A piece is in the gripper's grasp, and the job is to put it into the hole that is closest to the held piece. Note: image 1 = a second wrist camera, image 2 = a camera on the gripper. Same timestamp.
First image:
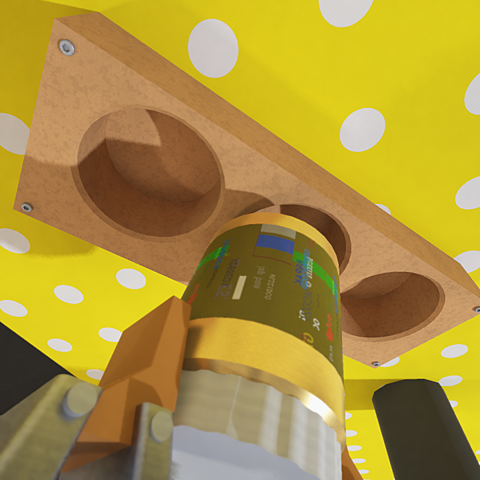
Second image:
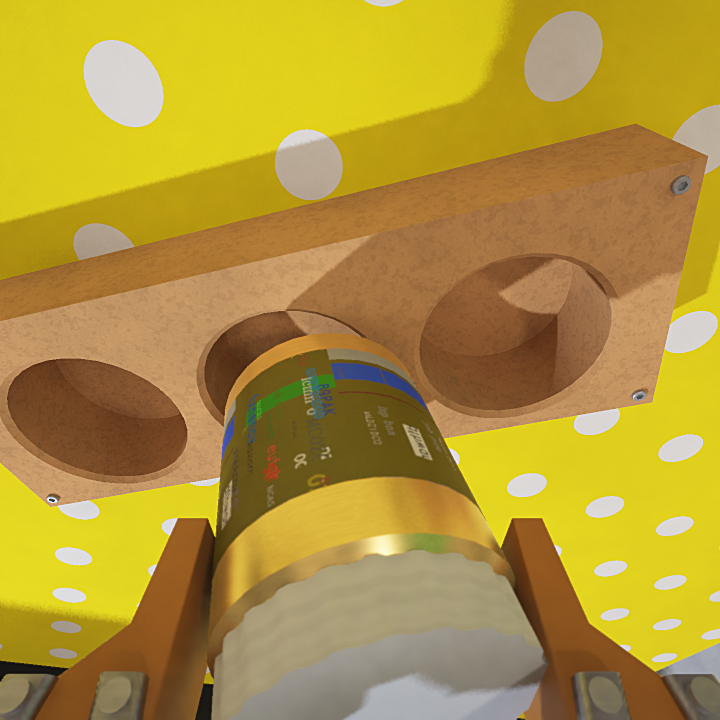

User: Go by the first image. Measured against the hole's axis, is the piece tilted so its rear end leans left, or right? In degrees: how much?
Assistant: 11° left

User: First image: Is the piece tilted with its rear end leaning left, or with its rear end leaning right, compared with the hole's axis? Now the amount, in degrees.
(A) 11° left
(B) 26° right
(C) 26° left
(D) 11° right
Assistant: A

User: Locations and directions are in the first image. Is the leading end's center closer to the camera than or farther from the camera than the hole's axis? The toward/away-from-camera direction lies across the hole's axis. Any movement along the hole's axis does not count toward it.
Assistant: Closer

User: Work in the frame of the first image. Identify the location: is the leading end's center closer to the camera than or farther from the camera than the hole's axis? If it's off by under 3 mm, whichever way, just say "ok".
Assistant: Closer

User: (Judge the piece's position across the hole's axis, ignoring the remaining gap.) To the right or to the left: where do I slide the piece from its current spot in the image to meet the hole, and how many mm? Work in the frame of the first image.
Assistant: To the right, 7.1 mm

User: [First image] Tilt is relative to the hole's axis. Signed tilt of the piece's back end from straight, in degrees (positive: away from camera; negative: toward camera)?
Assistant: -5°

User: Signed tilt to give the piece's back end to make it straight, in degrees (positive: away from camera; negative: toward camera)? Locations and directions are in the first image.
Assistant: +5°
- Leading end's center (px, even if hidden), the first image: [270, 266]
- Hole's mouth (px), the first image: [285, 257]
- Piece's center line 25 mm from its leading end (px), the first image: [261, 307]
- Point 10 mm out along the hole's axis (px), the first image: [287, 271]
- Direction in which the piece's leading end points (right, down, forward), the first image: [0.23, -0.57, 0.79]
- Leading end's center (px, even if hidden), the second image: [323, 413]
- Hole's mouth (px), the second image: [294, 389]
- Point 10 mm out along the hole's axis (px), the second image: [292, 411]
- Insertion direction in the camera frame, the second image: [-0.03, -0.62, 0.78]
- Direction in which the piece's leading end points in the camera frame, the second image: [-0.20, -0.52, 0.83]
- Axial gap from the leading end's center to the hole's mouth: 0.0128 m
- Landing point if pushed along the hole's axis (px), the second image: [324, 385]
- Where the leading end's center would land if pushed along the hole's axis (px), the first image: [269, 247]

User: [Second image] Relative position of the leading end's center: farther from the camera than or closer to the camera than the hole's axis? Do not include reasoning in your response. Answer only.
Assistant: Closer

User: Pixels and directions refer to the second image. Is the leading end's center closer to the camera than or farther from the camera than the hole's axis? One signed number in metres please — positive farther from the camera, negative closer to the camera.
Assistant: -0.0031

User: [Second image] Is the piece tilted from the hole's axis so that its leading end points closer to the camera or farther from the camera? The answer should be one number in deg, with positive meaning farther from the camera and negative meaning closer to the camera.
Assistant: 8

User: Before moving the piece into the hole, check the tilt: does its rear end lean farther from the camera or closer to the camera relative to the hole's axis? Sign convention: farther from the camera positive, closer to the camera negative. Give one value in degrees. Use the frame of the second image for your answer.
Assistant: -8
